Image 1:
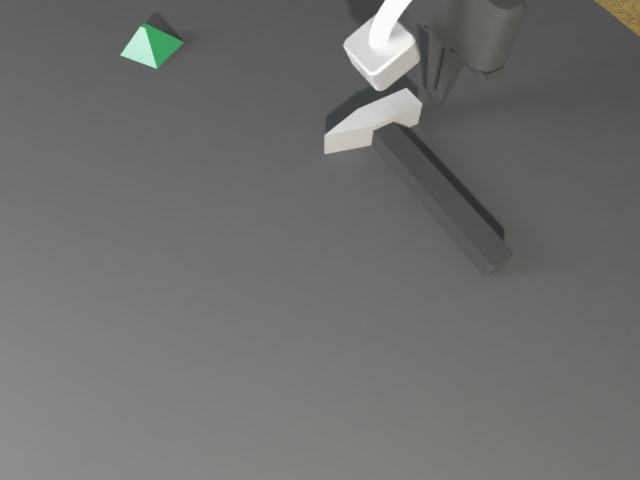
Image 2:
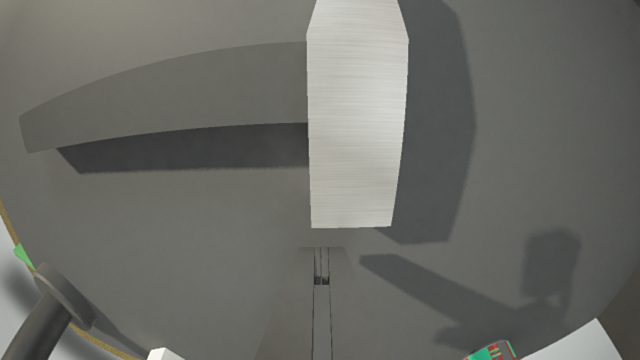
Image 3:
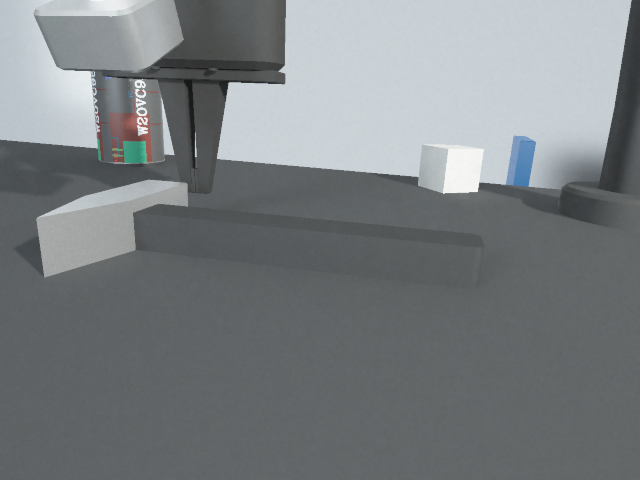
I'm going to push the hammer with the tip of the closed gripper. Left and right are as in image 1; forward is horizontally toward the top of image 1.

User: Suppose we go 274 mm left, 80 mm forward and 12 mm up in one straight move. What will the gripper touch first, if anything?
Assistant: The hammer
